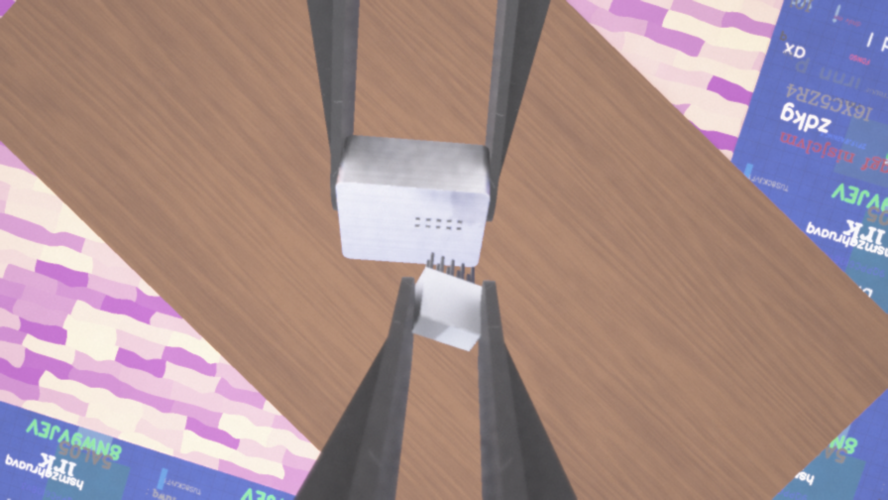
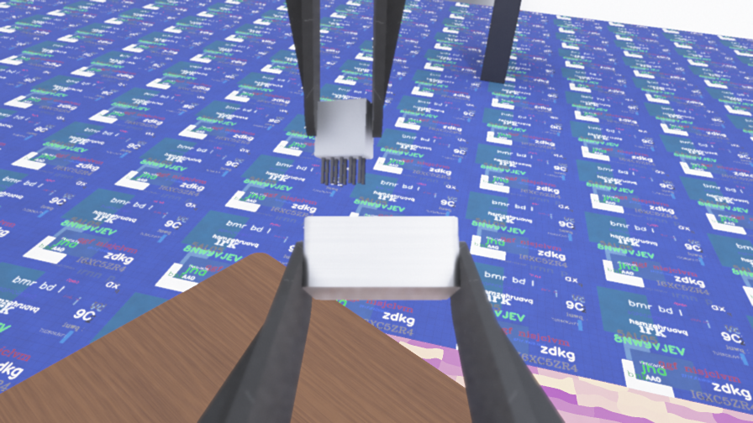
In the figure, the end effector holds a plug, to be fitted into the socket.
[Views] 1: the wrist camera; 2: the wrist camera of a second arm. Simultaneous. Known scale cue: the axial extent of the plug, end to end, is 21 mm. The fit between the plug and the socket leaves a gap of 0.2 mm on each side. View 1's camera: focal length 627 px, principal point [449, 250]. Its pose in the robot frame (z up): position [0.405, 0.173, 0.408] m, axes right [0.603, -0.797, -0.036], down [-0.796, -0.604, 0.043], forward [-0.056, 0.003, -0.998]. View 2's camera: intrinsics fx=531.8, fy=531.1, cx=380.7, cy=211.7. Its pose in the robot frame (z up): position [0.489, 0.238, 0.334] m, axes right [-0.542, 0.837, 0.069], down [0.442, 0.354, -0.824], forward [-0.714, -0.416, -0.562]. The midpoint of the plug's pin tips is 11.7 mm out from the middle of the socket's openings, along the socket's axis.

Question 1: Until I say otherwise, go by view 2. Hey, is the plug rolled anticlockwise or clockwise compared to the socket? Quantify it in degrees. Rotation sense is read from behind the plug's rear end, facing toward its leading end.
19° clockwise

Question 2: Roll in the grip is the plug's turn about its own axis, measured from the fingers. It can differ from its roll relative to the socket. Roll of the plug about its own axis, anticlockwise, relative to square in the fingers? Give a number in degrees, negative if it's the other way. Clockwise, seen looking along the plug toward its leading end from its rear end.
-22

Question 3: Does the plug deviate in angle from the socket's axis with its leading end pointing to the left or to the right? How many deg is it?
1° left

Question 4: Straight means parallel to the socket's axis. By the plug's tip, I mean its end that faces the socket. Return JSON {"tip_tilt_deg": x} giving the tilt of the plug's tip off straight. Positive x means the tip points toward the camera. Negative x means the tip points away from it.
{"tip_tilt_deg": -10}

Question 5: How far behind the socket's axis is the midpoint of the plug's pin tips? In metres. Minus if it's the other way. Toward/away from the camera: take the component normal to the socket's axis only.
0.000

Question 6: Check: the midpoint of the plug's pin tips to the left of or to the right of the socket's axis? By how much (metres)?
0.003 m left

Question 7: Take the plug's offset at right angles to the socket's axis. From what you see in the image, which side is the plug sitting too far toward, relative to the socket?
The left

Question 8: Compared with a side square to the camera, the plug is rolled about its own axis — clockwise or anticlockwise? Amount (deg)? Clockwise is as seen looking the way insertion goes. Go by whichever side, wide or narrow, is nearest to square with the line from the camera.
24° clockwise
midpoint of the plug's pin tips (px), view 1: [450, 264]
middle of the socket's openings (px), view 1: [438, 224]
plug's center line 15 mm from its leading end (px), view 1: [447, 311]
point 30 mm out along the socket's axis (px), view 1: [432, 331]
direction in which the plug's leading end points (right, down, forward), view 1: [0.05, -0.66, 0.75]
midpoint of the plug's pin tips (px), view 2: [342, 184]
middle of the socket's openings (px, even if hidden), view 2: [355, 228]
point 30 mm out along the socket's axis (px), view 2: [356, 118]
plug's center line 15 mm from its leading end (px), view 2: [344, 126]
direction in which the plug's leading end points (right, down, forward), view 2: [-0.03, 1.00, -0.08]
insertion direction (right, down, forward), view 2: [0.00, 0.97, -0.26]
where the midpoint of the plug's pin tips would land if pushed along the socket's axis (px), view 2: [341, 228]
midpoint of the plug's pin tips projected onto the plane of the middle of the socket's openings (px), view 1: [452, 225]

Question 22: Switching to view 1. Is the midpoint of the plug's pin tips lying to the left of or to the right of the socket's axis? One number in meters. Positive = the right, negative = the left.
0.003

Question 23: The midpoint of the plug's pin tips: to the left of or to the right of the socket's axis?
right
